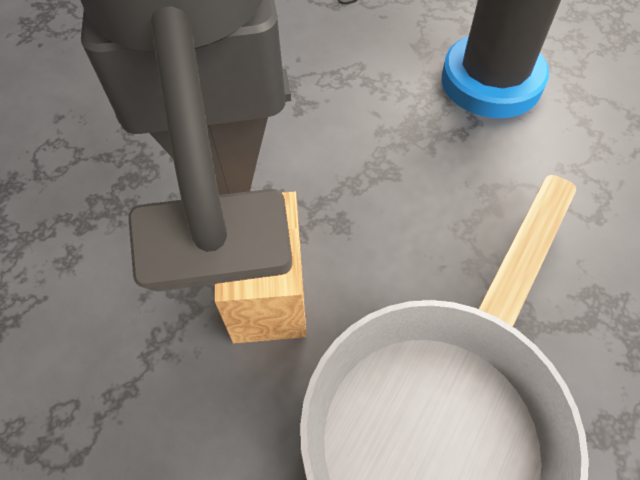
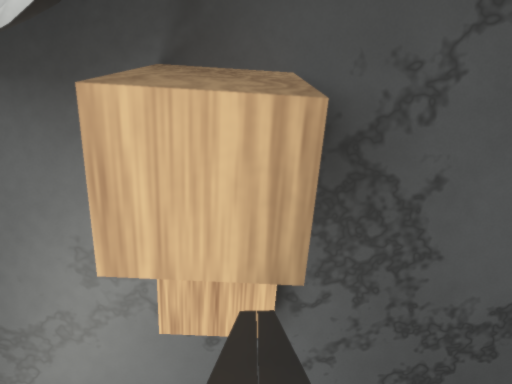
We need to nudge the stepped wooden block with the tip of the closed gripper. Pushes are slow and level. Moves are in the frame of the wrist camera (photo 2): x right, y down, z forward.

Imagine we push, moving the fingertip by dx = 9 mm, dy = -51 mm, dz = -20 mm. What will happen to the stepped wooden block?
It slides, and turns counterclockwise by about 30° (seen from above).

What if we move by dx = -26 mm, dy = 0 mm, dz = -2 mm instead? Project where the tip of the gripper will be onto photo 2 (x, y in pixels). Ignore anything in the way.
(172, 326)

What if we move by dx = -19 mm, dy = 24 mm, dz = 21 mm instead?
(206, 369)

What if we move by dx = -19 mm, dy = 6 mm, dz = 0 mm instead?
(197, 343)

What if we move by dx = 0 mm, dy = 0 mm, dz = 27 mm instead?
(256, 299)

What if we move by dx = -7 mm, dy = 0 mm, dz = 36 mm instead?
(240, 293)

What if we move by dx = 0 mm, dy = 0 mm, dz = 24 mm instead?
(256, 302)
